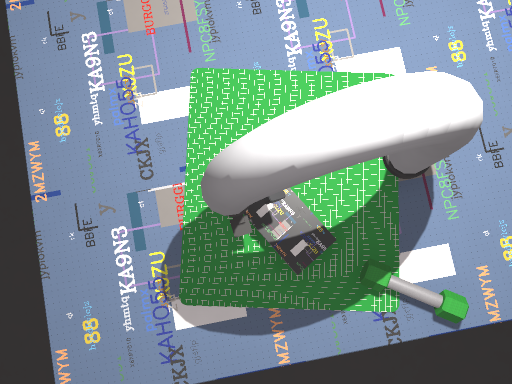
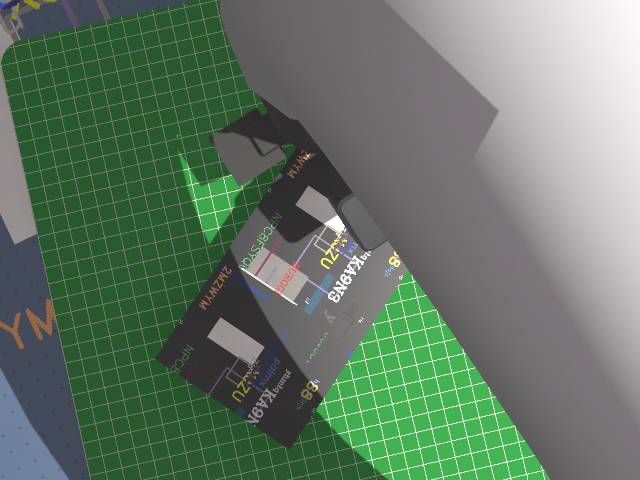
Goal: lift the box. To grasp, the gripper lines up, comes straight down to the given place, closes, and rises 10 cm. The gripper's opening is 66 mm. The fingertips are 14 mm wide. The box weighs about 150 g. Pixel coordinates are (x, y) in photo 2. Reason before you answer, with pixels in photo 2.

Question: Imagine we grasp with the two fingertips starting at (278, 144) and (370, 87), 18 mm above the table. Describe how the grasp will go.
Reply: Way in: clear.
The fingers overlap it by 17 mm from their tips.
They meet a corner or a slope.
That's too steep for friction to hold.
Answer: It slips out as the fingers close.
